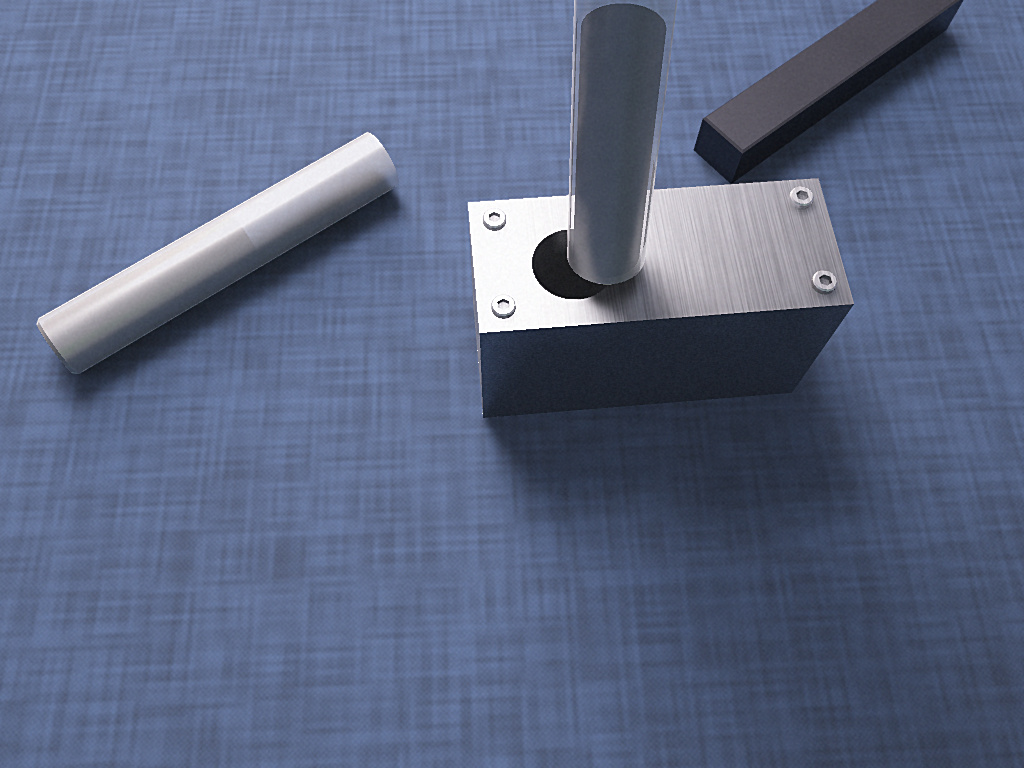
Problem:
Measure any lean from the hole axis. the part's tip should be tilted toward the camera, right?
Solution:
no
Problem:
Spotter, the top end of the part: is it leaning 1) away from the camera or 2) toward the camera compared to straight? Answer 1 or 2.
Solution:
1
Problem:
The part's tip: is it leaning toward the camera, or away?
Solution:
toward
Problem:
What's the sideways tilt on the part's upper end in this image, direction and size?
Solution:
Left, 4°
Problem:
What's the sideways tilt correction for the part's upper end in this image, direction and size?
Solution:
Right, 4°
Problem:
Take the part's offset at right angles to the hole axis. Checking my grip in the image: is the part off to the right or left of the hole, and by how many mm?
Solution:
Right, 6.8 mm
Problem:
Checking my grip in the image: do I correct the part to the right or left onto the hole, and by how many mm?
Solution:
Left, 6.8 mm
